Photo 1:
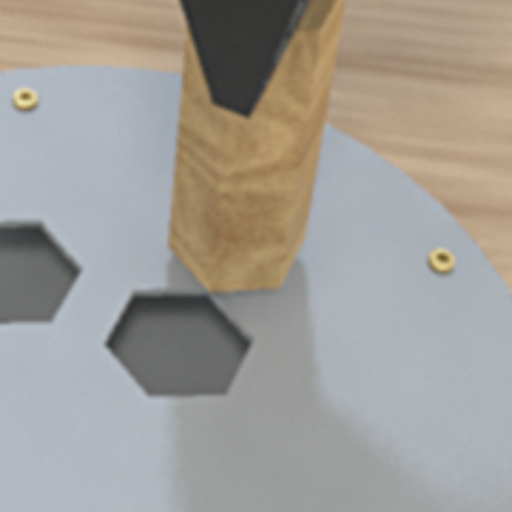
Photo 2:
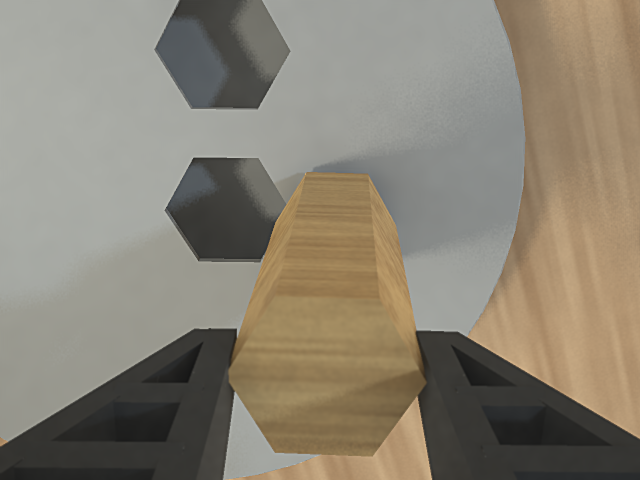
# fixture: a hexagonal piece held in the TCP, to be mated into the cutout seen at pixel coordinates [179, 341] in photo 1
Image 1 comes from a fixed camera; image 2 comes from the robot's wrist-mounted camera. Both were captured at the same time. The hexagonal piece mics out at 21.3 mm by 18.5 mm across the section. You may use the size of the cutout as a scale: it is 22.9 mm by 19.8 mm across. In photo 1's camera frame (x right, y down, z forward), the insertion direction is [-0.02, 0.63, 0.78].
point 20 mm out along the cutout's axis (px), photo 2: (212, 251)
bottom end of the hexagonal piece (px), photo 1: (236, 242)
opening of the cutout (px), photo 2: (227, 211)
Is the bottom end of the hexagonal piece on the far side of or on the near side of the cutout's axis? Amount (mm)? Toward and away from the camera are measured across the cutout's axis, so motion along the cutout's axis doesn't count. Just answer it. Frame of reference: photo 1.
19 mm to the far side
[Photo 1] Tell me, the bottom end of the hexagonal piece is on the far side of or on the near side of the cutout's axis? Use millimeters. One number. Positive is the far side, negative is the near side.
19
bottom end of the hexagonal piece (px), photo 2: (335, 223)
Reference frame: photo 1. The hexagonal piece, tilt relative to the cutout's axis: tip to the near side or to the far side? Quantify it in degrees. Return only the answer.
1 degree to the far side
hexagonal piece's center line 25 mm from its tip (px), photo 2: (332, 272)
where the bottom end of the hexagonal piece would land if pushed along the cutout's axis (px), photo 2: (335, 218)
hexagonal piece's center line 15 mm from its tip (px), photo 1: (244, 180)
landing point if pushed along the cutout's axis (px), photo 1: (234, 253)
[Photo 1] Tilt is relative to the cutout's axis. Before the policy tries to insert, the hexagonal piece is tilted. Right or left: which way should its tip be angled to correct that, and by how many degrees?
Left, 3 degrees
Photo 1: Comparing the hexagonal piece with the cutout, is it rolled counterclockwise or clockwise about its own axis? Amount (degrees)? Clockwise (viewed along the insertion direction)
0 degrees
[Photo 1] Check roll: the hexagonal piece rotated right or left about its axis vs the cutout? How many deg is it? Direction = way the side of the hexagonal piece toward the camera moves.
0 degrees
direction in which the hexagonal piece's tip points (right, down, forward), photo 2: [0.04, -0.31, 0.95]
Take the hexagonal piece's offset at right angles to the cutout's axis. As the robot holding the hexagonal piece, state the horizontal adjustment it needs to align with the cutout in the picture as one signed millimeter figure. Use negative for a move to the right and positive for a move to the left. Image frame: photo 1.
+5 mm
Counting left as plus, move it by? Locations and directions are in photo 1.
5 mm
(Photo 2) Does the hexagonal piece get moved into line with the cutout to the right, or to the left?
left
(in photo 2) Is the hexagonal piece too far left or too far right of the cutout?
right
